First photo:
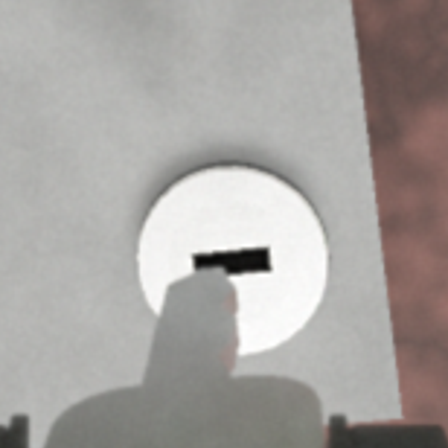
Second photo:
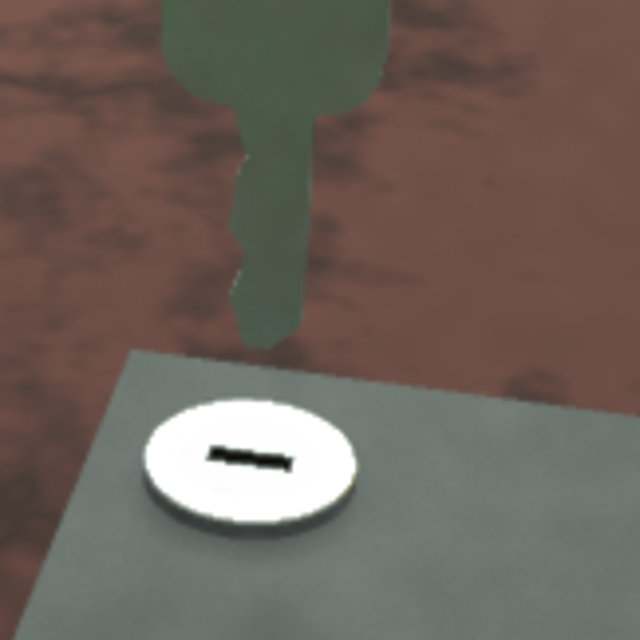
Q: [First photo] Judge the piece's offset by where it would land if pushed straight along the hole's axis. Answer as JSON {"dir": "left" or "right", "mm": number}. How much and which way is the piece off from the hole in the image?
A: {"dir": "left", "mm": 1.9}

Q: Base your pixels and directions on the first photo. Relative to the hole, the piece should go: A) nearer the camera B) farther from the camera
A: B

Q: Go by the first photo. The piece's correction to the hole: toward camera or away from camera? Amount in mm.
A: Away from camera, 4.1 mm.
